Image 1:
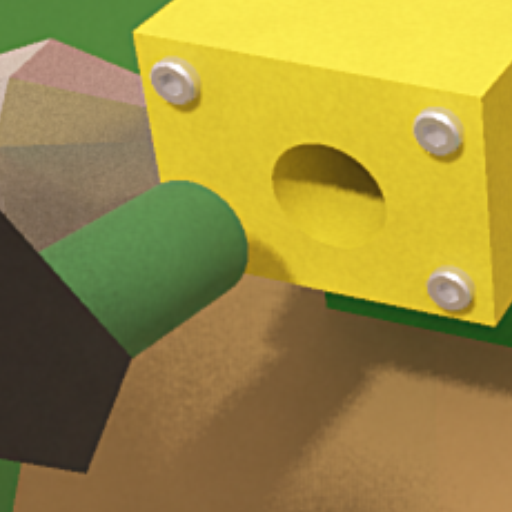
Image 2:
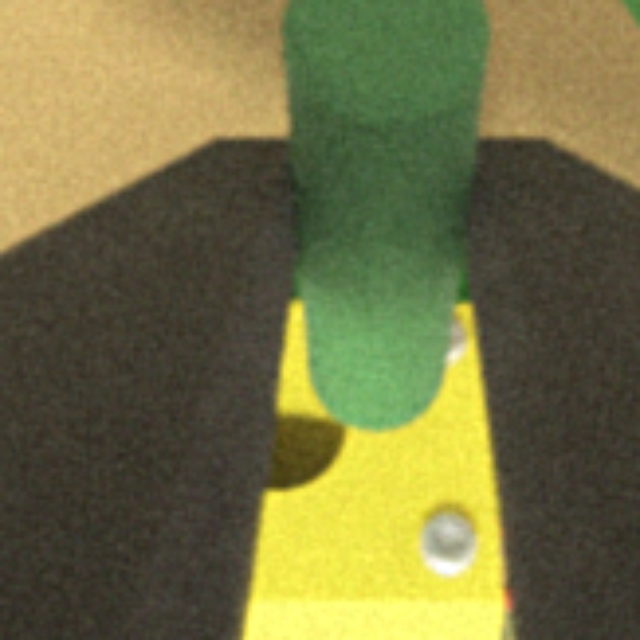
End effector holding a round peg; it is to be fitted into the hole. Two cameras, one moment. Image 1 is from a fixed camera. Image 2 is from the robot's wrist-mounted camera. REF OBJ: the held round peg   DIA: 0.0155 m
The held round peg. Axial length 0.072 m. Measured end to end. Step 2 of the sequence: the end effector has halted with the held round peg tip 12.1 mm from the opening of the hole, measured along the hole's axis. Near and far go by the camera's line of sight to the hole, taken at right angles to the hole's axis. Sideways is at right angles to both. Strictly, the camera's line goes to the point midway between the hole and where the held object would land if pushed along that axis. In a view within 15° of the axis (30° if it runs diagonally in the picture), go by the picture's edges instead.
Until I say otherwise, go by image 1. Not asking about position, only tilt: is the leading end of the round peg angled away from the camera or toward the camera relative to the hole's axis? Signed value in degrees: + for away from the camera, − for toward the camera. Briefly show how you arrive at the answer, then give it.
If it were straight, the round peg would be seen about 49° from end-on
It's seen about 41° from end-on
Its rear end leans 49 - 41 = 8° toward the camera, so its leading end points away from the camera
Final answer: 8

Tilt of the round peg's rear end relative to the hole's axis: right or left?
left

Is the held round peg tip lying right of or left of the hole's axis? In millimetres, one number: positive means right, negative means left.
-8.3
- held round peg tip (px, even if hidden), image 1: (197, 235)
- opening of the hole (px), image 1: (329, 196)
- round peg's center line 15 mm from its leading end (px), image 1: (121, 283)
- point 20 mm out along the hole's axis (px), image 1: (245, 287)
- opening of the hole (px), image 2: (279, 424)
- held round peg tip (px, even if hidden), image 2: (376, 362)
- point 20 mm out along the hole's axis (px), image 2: (272, 325)
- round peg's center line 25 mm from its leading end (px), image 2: (379, 273)
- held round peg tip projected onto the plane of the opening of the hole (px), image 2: (376, 420)
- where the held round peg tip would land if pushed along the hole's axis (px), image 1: (249, 183)

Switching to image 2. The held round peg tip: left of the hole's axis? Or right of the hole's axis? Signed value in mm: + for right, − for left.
11.2

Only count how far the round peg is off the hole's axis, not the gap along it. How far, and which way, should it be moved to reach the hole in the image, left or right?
11.2 mm left
